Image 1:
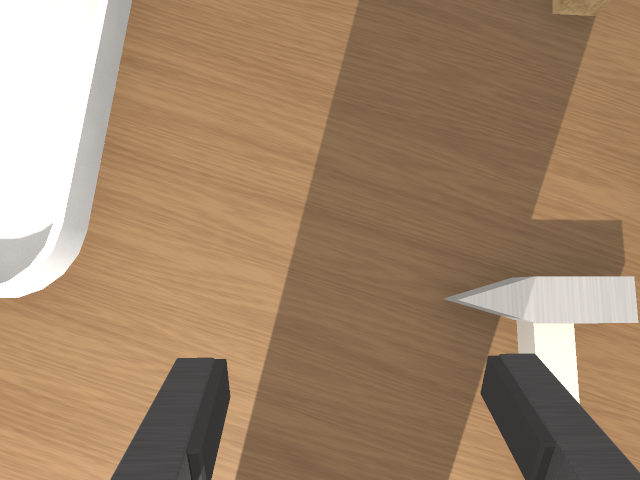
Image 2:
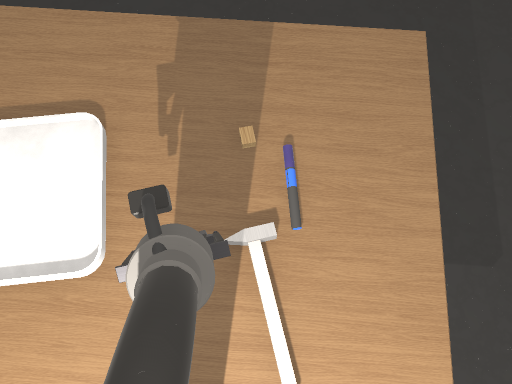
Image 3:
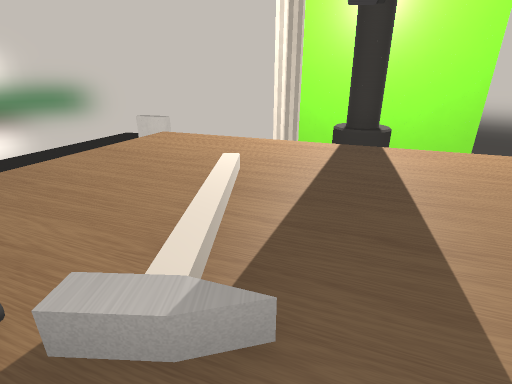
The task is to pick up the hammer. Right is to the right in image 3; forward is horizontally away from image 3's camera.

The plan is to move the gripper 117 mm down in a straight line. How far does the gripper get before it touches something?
About 113 mm
